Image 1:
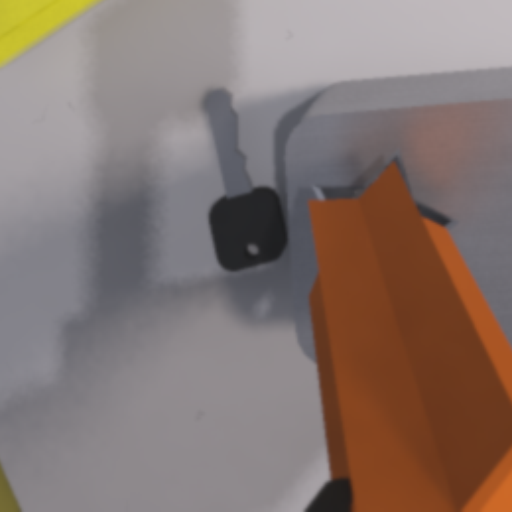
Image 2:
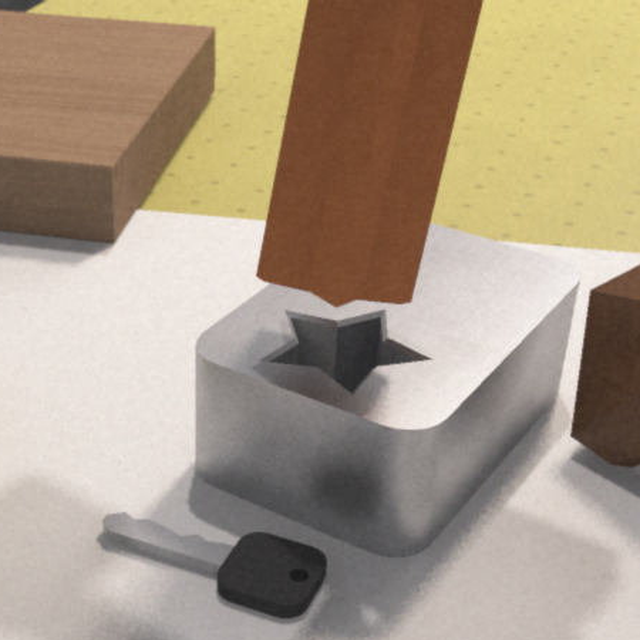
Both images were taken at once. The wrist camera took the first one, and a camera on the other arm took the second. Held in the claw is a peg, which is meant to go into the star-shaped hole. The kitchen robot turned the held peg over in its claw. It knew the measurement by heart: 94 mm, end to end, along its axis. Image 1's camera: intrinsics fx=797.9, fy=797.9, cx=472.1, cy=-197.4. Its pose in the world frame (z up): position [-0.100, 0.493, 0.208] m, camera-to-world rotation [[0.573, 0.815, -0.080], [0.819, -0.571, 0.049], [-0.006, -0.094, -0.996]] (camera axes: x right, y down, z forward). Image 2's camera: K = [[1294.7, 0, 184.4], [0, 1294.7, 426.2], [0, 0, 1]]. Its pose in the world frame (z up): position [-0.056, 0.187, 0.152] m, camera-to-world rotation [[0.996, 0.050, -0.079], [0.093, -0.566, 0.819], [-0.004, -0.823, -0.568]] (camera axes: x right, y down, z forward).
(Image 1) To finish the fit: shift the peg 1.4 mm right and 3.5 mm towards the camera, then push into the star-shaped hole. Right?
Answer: No. That move goes the wrong way. Swing the peg's back end 15° left and 5° away from the camera, pivoting on its leading end. Roll it 3° counterclockwise, as seen from its back end. Move the peg 1.4 mm right and 3.5 mm away from the camera. Then slide it straight in.
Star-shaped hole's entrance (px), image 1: (379, 229)
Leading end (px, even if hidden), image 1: (370, 237)
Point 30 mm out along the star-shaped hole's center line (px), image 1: (361, 294)
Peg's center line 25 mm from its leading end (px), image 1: (388, 292)
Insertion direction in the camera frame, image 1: [0.01, 0.09, 1.00]
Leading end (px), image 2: (330, 287)
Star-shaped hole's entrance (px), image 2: (342, 345)
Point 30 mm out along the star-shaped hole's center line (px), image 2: (352, 216)
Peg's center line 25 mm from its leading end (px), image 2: (356, 168)
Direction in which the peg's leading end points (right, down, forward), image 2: [-0.16, 0.91, 0.38]
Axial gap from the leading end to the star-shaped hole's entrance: 13.0 mm
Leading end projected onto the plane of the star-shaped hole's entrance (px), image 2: (327, 340)
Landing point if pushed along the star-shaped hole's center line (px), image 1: (378, 212)
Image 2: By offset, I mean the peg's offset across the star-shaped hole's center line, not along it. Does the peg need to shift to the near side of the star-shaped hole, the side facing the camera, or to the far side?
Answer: near
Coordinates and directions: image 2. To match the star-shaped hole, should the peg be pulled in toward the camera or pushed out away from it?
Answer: Pulled in
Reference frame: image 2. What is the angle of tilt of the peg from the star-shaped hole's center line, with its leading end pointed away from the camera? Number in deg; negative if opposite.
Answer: -13
